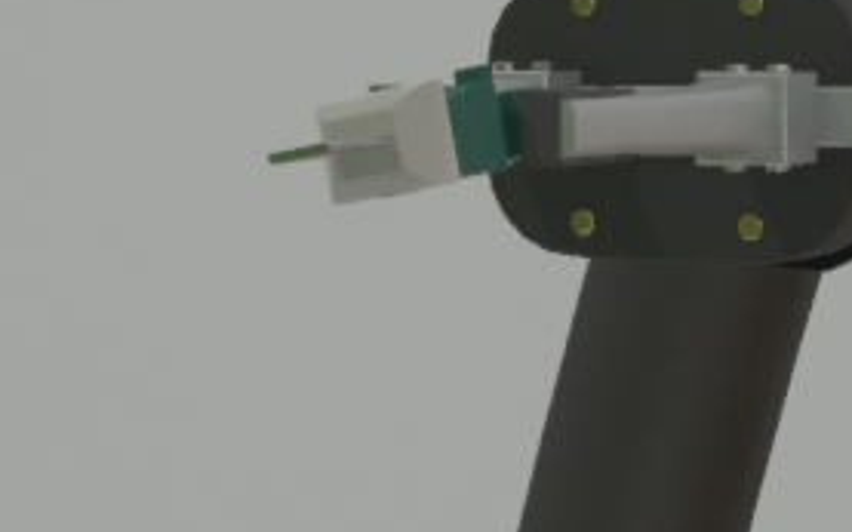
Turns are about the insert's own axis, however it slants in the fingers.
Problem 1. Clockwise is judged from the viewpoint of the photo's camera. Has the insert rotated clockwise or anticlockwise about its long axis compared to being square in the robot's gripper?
Anticlockwise
